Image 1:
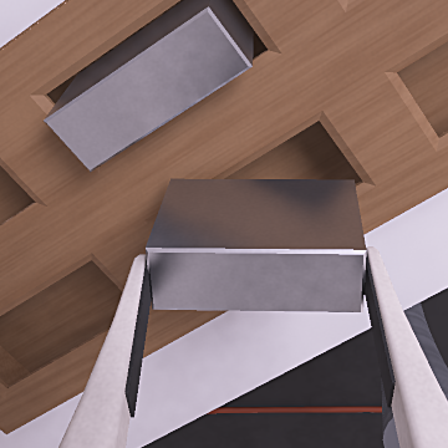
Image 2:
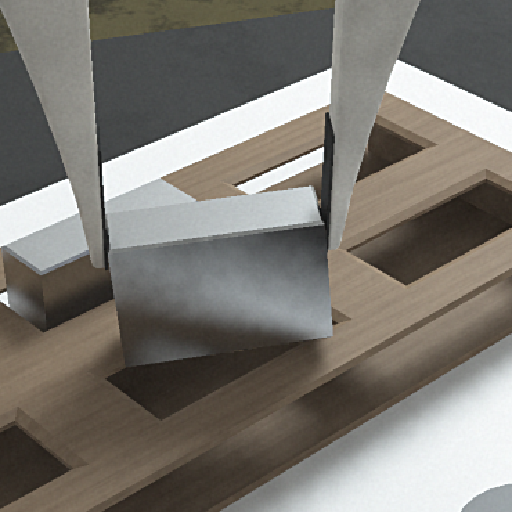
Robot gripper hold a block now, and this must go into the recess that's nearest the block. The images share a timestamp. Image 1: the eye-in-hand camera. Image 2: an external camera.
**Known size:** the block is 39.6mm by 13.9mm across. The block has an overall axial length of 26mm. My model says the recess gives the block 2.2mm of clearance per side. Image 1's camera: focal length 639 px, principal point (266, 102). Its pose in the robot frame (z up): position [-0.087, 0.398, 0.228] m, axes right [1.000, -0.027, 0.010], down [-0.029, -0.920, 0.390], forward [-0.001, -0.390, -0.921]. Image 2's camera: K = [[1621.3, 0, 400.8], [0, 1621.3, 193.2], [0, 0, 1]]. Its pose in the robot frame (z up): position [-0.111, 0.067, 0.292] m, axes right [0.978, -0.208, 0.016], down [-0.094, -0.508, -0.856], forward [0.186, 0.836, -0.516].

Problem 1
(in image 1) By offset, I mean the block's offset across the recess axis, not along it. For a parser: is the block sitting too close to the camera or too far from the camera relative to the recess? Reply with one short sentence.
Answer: It is too close to the camera.
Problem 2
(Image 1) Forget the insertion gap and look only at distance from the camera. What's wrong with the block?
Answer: Too close to the camera.
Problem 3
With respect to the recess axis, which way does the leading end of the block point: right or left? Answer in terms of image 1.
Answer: right
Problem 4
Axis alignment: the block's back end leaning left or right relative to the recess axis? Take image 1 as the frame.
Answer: left
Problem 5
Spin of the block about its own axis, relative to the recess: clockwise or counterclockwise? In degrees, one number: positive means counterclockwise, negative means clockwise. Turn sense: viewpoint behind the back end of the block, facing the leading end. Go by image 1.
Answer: -33
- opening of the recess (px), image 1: (258, 203)
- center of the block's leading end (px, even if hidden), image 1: (262, 205)
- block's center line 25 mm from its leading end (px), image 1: (256, 277)
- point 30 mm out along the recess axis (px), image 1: (258, 293)
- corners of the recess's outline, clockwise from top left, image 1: (155, 223), (319, 122), (364, 184), (203, 277)
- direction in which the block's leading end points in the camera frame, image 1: [0.04, -0.38, 0.92]
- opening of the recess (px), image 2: (222, 344)
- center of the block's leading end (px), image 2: (226, 333)
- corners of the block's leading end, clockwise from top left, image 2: (124, 328), (319, 300), (330, 337), (128, 367)
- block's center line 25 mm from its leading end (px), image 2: (214, 223)
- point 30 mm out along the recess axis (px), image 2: (215, 213)
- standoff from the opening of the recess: 2.1 mm
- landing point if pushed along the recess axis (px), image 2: (227, 341)
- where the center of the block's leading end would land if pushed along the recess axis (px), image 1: (262, 200)
